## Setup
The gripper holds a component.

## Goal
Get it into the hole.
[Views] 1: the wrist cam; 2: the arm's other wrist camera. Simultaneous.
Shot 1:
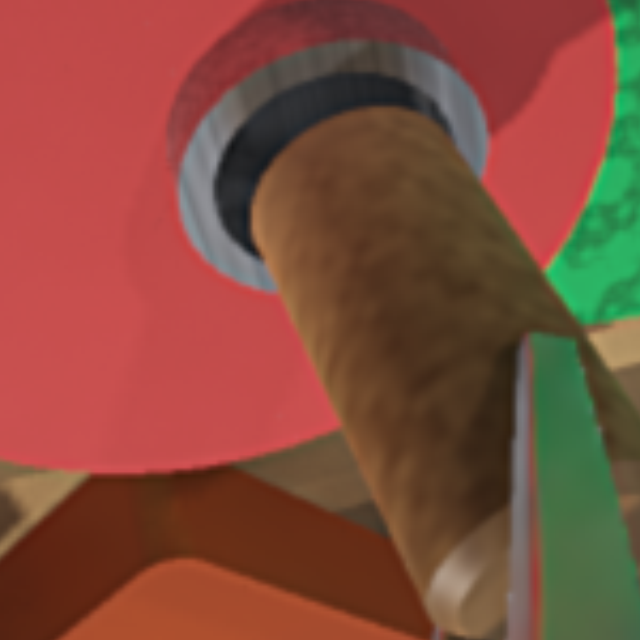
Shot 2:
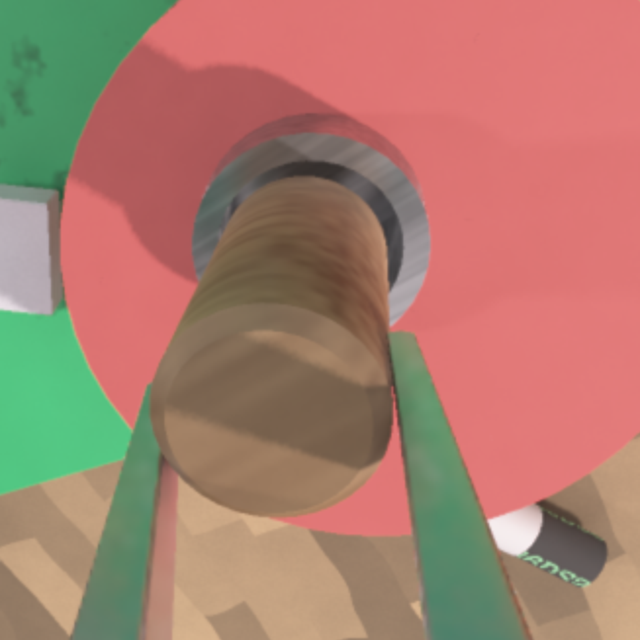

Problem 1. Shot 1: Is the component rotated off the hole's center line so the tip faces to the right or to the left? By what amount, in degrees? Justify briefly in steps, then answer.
Tip at (351, 188)
30 mm back along its center line: (457, 372)
If it were straight, that would be at (431, 376)
The difference has a component of 25.3 px to the right
At about 10.33 px/mm, that's 25.3 / 10.33 = 2.4 mm
Its back end leans asin(2.4 / 30) = 5° that way, so its tip points to the left
=> 5 deg left
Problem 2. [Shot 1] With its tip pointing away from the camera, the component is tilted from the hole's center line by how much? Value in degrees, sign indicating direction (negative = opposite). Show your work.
Tip at (351, 188)
30 mm back along its center line: (457, 372)
If it were straight, that would be at (431, 376)
The difference has a component of 6.9 px further from the camera
At about 6.4 px/mm, that's 6.9 / 6.4 = 1.1 mm
Its back end leans asin(1.1 / 30) = 2° that way, so its tip points nearer to the camera
=> -2
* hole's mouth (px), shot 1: (336, 177)
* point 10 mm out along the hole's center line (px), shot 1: (359, 231)
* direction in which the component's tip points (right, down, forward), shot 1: [-0.38, -0.77, 0.50]
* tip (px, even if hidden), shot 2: (303, 255)
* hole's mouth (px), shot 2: (309, 252)
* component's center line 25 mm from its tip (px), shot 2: (290, 316)
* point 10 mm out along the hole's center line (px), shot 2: (306, 279)
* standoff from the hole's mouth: 2.9 mm
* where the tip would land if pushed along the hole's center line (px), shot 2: (304, 247)
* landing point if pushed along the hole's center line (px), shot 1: (345, 173)
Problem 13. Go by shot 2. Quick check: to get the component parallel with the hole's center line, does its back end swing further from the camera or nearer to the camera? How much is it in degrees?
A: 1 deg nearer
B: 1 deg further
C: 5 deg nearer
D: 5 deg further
D
